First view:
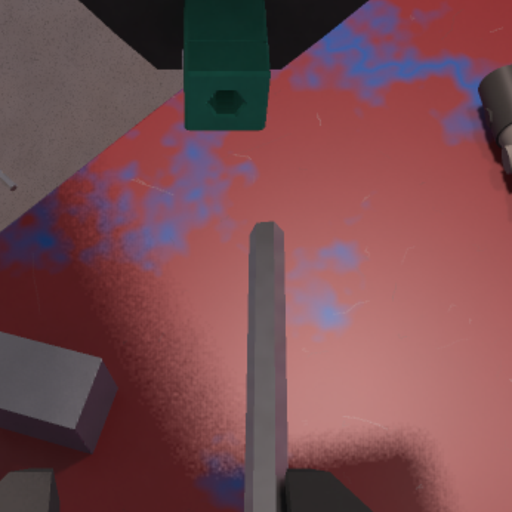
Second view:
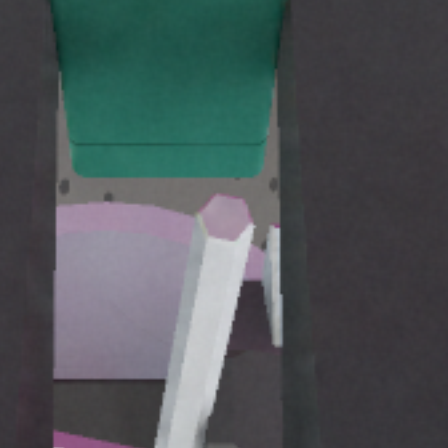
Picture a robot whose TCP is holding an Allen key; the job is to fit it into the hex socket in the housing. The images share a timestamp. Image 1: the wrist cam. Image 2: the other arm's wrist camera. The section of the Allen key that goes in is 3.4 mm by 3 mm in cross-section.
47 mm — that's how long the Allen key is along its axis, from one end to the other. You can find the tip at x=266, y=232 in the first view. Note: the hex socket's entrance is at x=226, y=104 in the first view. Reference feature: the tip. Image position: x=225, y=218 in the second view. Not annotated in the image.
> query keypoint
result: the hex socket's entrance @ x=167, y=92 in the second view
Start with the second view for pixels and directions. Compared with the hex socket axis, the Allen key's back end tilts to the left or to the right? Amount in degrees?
left, 3°
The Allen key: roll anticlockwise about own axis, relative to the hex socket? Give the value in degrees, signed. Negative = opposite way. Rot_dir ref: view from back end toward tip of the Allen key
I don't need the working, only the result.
+10
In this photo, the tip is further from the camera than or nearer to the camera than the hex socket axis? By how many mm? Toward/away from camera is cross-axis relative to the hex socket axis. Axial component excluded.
nearer, 1 mm
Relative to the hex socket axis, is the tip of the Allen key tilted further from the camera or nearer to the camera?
further
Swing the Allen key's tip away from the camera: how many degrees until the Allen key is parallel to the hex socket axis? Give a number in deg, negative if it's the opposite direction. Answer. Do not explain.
-9
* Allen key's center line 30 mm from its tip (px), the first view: x=266, y=481
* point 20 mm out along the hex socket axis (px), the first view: x=232, y=243
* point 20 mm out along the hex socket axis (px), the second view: x=167, y=209
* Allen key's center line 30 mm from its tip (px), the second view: x=187, y=407
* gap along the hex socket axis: 19 mm
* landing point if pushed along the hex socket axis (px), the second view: x=235, y=107
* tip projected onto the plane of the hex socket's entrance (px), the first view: x=257, y=98
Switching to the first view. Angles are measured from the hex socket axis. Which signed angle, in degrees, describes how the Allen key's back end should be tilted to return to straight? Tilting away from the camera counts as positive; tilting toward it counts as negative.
+9°
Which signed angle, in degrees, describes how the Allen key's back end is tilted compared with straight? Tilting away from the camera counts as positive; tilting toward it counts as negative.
-9°
